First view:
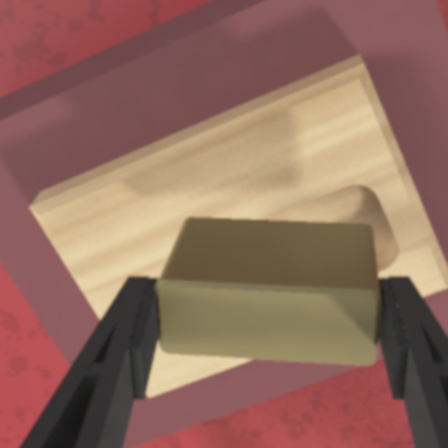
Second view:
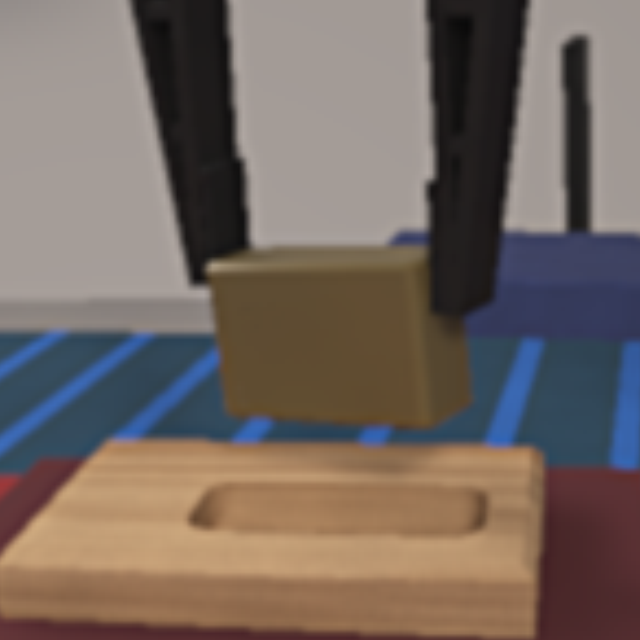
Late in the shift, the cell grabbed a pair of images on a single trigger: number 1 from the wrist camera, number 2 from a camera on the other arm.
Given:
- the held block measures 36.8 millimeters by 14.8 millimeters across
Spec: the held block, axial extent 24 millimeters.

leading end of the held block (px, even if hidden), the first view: x=277, y=252
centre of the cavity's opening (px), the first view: x=293, y=257
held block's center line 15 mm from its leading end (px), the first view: x=271, y=294
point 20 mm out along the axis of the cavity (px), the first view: x=295, y=309
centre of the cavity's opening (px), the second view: x=339, y=507
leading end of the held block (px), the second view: x=347, y=411
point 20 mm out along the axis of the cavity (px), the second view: x=335, y=377
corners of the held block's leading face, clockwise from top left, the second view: x=228, y=417, x=277, y=394, x=470, y=405, x=427, y=430
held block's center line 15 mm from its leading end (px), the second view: x=336, y=314
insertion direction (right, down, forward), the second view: [0.08, 0.94, 0.34]
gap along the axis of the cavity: 12 mm
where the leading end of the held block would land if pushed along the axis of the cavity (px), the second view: x=349, y=488
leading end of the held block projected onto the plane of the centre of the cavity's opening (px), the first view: x=277, y=223

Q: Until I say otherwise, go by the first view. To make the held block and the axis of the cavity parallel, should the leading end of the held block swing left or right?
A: left

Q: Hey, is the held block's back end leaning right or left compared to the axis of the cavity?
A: left

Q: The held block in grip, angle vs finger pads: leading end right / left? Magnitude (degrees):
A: right, 5 degrees

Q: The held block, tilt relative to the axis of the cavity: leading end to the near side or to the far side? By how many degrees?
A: near side, 1 degree

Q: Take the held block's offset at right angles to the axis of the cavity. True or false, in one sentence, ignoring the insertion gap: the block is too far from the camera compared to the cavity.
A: False, it is not too far from the camera.

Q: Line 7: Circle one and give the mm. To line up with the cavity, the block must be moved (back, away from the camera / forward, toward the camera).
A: Back, away from the camera, 8 mm

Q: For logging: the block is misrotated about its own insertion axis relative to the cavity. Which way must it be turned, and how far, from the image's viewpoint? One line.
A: counterclockwise 24 degrees

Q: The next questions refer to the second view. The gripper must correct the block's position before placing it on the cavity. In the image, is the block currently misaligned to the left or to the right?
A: To the right
